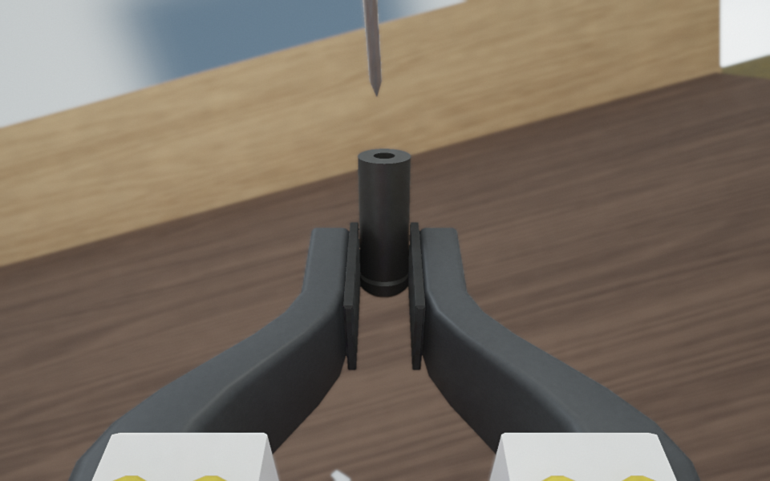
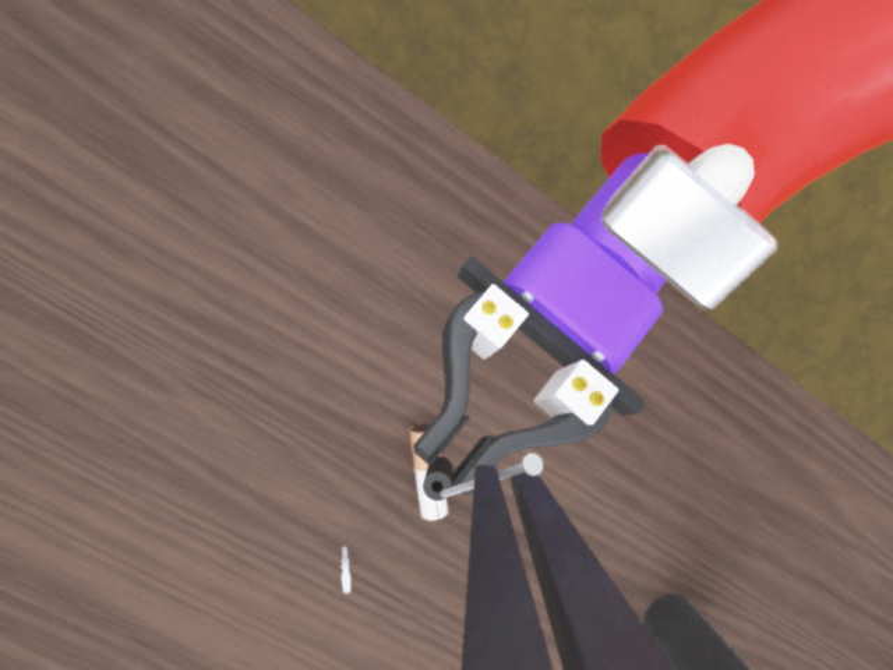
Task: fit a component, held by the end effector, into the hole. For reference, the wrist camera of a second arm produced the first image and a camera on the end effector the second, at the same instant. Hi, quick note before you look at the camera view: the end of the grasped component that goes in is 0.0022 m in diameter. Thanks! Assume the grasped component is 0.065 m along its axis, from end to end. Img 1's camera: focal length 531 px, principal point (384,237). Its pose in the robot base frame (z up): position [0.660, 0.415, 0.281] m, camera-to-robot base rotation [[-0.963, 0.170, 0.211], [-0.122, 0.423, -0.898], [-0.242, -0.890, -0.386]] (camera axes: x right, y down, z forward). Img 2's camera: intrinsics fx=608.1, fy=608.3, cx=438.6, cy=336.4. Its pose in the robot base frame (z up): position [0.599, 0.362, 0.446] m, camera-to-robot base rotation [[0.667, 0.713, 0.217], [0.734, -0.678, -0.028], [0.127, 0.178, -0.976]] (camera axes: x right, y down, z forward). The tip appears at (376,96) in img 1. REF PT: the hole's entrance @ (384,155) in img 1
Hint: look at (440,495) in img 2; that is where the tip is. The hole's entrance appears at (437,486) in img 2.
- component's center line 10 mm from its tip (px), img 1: (373,44)
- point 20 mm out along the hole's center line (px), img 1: (384,37)
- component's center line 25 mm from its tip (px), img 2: (468,485)
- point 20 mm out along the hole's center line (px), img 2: (434,502)
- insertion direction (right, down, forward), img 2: [0.04, 0.00, 1.00]
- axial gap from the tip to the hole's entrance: 0.0107 m
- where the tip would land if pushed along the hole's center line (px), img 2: (442,486)
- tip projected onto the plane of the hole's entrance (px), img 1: (377,157)

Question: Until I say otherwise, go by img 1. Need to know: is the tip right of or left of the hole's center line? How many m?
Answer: 0.0013 m left

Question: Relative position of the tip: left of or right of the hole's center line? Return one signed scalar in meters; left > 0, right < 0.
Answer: 0.0013

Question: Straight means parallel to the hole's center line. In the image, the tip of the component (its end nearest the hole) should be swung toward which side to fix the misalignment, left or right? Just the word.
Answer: left

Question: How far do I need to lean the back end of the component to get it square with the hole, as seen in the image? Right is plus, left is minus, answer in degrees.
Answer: 3°

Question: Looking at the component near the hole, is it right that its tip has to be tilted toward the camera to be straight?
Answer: Yes

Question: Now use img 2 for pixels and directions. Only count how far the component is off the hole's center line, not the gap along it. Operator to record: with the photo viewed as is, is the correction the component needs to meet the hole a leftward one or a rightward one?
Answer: Leftward
